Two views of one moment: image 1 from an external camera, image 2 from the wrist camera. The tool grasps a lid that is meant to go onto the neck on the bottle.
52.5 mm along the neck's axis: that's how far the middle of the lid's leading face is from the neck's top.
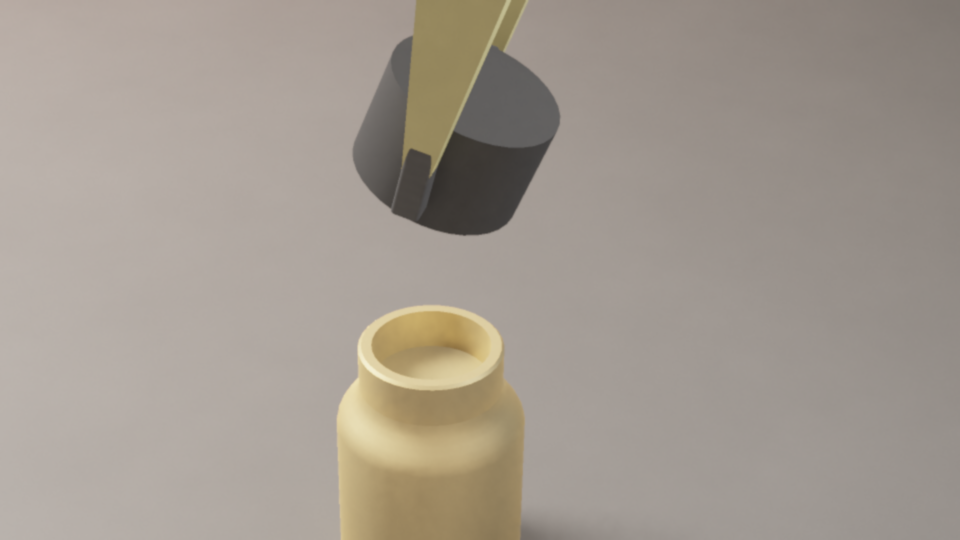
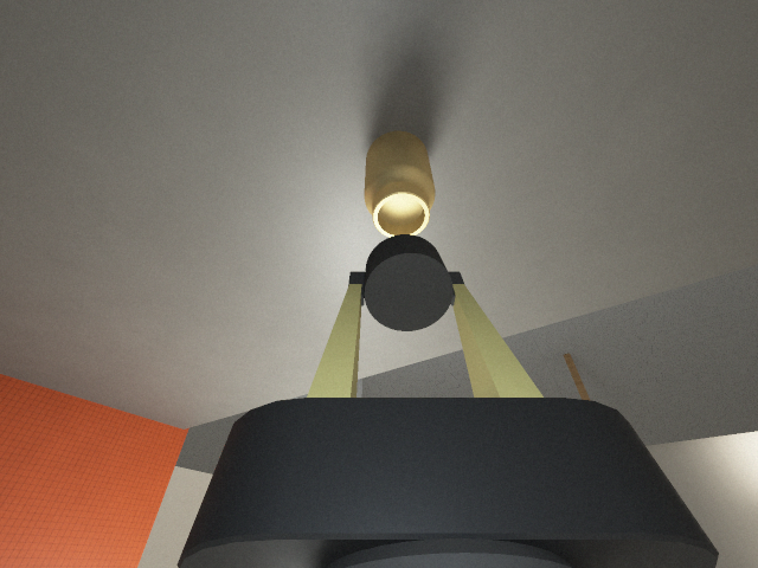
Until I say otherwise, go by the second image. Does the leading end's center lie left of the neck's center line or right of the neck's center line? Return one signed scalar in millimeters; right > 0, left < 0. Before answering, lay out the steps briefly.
Leading end at (403, 270), neck at (401, 217)
Gap along the axis ≈ 52.5 mm
Pushed straight on, it lands at (399, 216)
Its miss has a component of 1.2 px left
Scale that way ≈ 1.43 px/mm
Offset = 1.2 / 1.43 = 0.8 mm
=> -0.8
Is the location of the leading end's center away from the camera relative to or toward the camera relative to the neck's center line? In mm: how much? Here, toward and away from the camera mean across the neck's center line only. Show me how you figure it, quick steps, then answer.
The second image: leading end at (403, 270), neck at (401, 217)
The first image: leading end at (434, 176), neck at (431, 344)
Let g be the gap along the axis, d the offset away from the second image's camera, and s the offset to the right in the second image
s ≈ -0.8 mm
In the second image it looks 31.1 mm out along the axis: 0.6 g + 0.8 d = 31.1
In the first image it looks 43.5 mm out along the axis: 0.82 g + 0.1 d - 0.56 s = 43.5
Solving: g = 52.6 mm, d = -0.6 mm
=> Toward, 0.6 mm
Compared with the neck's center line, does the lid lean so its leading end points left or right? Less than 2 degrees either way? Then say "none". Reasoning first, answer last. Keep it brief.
Leading end at (403, 270)
20 mm back along its center line: (407, 286)
If it were straight, that would be at (405, 297)
The difference has a component of 2.1 px right
At about 1.84 px/mm, that's 2.1 / 1.84 = 1.1 mm
Its tail end leans asin(1.1 / 20) = 3° that way, so its leading end points left
=> Left
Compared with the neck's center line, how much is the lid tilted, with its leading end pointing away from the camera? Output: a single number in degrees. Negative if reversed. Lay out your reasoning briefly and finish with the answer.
Leading end at (403, 270)
20 mm back along its center line: (407, 286)
If it were straight, that would be at (405, 297)
The difference has a component of 8.7 px toward the camera
At about 1.18 px/mm, that's 8.7 / 1.18 = 7.4 mm
Its tail end leans asin(7.4 / 20) = 22° that way, so its leading end points away from the camera
=> +22
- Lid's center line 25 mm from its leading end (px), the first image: (470, 102)
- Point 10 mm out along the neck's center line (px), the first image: (431, 314)
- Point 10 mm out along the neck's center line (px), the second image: (401, 226)
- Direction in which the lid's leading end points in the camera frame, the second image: [-0.02, -0.45, 0.89]
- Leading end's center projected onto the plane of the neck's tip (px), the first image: (434, 342)
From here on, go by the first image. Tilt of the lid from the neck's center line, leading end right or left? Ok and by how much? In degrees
Left, 21 degrees
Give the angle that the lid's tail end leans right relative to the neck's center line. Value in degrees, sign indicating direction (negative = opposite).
+21
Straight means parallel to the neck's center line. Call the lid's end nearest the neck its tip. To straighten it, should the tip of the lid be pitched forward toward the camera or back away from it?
The tip should be pitched forward toward the camera.
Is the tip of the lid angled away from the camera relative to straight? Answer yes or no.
yes
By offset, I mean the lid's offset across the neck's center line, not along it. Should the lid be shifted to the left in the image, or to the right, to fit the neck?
It should be shifted to the left.
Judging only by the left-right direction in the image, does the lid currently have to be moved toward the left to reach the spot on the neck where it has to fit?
Yes
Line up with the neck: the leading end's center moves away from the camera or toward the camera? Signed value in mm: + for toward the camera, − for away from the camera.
+0.7
